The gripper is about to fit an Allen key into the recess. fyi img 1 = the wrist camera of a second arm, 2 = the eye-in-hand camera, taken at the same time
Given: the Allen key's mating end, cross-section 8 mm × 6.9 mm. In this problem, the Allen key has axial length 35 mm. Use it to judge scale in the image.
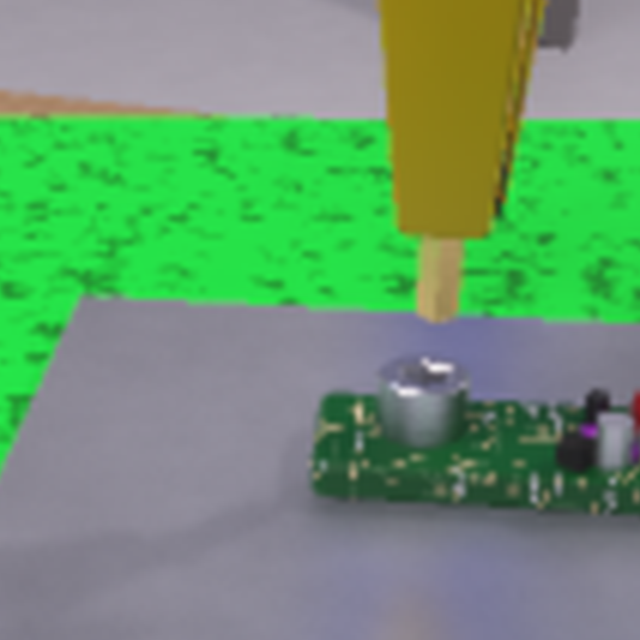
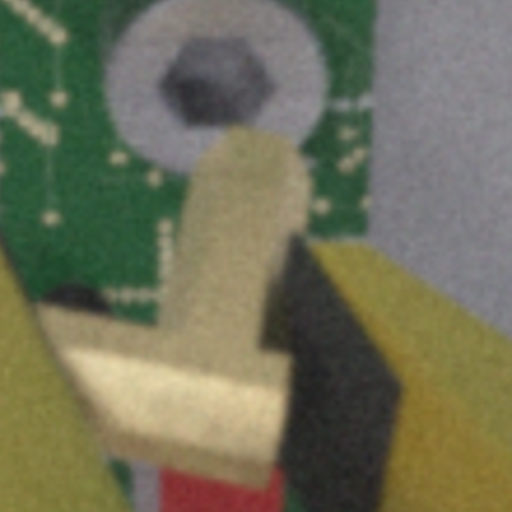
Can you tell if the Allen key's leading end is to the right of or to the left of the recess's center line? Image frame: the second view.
Right
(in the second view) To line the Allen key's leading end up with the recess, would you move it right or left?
Left
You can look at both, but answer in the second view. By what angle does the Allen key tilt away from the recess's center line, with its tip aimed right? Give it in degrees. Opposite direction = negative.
11
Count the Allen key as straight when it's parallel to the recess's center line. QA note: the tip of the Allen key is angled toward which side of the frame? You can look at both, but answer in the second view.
Right
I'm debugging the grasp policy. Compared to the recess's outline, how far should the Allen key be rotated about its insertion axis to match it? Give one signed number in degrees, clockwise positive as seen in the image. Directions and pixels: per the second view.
-8°
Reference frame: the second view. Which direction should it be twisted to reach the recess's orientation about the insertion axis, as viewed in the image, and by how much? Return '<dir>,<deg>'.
counterclockwise,8
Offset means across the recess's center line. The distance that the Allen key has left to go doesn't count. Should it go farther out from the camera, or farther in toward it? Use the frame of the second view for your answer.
Farther in toward the camera, 2 mm.
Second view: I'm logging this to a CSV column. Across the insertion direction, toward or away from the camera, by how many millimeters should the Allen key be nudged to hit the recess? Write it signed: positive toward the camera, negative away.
2
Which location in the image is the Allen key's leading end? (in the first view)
x=437, y=312
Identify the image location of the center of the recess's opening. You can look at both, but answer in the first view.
x=424, y=373
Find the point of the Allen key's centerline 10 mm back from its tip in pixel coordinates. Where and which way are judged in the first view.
x=441, y=262
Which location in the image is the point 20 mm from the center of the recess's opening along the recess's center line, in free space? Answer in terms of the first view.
x=432, y=266
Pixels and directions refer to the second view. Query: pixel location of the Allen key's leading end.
x=253, y=169
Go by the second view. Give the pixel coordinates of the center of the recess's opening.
x=215, y=87
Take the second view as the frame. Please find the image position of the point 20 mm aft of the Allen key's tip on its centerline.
x=226, y=312
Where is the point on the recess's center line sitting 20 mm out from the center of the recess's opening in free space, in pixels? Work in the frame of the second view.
x=245, y=212
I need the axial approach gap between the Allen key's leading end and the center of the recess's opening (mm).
11
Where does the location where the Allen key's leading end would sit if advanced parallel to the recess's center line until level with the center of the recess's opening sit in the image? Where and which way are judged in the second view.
x=237, y=102
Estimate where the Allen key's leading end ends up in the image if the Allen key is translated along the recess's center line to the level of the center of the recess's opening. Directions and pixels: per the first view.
x=432, y=370
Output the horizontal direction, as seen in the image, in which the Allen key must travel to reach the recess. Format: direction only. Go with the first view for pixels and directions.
left
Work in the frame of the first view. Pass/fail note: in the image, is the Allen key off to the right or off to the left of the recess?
Off to the right
